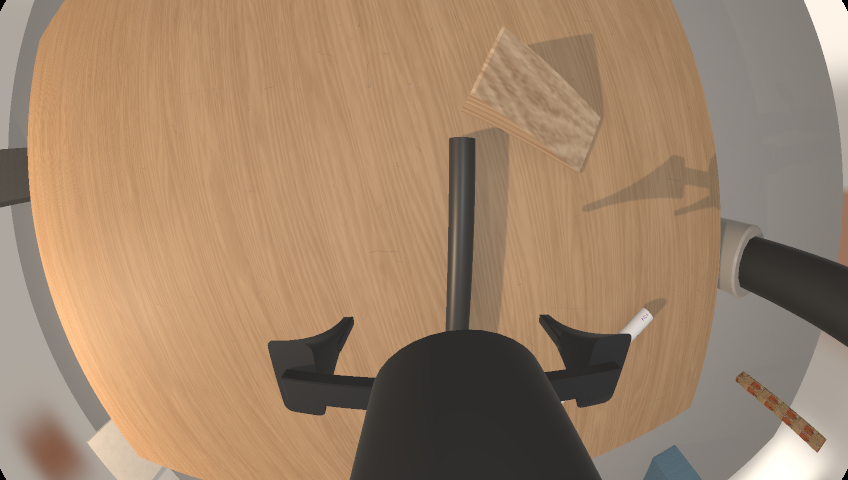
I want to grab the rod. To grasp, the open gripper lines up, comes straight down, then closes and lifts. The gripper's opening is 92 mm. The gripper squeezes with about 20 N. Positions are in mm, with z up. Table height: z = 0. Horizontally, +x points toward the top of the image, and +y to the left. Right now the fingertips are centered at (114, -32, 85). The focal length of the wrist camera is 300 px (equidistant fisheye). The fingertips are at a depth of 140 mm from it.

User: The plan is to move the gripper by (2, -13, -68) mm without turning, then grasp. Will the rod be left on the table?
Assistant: Yes.

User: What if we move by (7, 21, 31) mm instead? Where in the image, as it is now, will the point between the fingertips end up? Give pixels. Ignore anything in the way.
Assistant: (398, 343)

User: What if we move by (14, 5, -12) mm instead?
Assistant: (437, 285)

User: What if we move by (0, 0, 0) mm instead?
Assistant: (448, 321)

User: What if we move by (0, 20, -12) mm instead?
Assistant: (407, 311)

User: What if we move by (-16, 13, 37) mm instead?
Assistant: (420, 397)

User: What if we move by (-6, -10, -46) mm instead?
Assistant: (458, 295)

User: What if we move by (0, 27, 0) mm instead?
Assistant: (391, 321)
